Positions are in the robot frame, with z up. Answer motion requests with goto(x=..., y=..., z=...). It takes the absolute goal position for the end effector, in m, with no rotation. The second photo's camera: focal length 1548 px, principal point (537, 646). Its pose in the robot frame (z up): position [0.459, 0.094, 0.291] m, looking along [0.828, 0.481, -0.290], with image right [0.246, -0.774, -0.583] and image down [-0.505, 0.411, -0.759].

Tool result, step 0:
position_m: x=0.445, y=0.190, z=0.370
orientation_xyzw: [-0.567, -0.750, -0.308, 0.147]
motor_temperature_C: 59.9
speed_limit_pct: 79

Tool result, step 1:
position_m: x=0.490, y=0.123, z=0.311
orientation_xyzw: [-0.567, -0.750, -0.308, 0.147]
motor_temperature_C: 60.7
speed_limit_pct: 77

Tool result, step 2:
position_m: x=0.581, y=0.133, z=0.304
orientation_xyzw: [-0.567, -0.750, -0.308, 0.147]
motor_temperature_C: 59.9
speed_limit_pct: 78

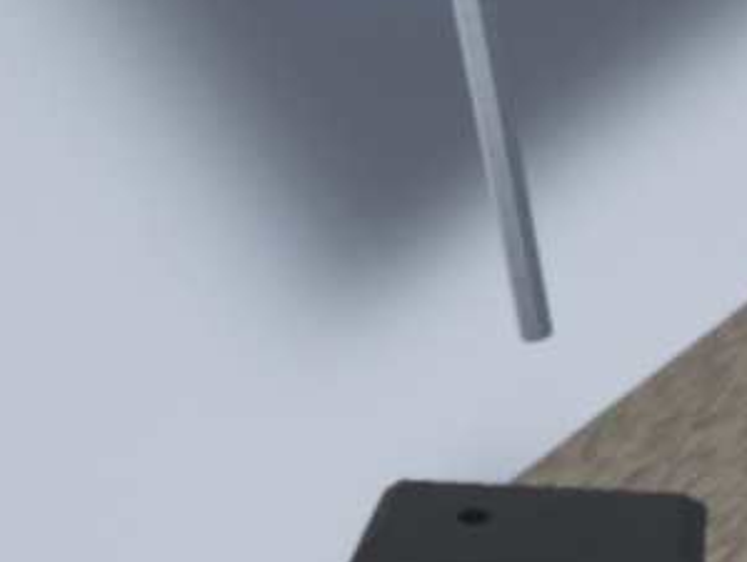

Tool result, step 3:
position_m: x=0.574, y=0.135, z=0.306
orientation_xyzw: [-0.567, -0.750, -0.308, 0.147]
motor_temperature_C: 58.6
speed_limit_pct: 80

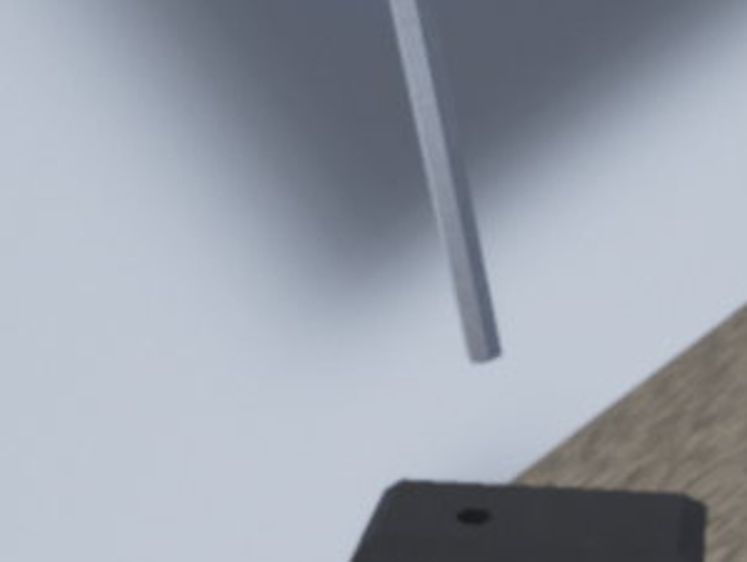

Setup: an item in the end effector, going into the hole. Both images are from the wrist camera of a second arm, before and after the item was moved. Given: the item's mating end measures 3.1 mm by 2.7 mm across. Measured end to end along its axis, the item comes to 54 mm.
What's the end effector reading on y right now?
0.135 m
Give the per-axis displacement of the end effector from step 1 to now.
x=0.084, y=0.012, z=-0.005
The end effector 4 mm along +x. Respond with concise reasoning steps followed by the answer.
Now at x=0.574, y=0.135, z=0.306
Move by x=0.004, y=0.000, z=0.000
x: 0.574 + 0.004 = 0.578
y: 0.135 + 0.000 = 0.135
z: 0.306 + 0.000 = 0.306
So: goto(x=0.578, y=0.135, z=0.306)
